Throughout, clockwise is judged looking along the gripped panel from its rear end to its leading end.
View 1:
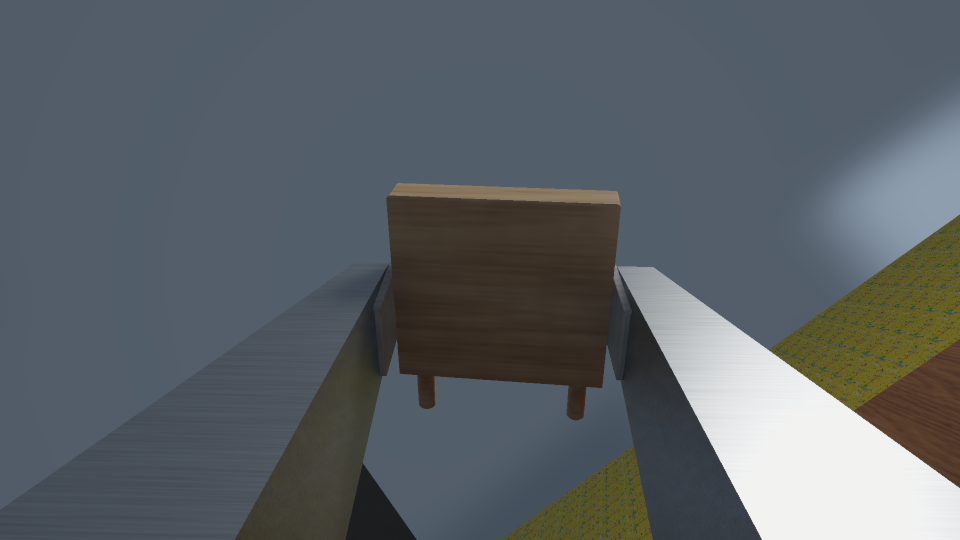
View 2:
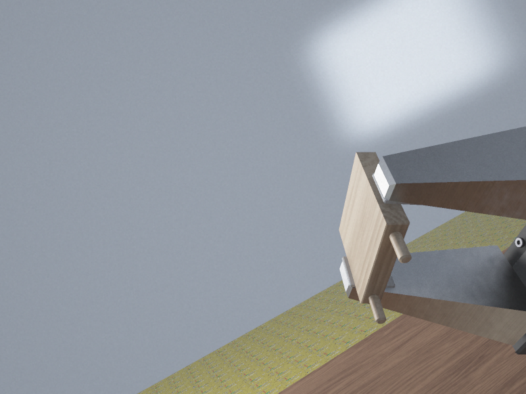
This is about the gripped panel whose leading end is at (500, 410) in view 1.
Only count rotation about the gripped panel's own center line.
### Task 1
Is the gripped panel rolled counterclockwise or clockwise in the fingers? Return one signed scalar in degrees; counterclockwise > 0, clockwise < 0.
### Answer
-5
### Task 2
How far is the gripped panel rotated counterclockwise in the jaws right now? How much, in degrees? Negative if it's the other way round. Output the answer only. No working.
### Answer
-5
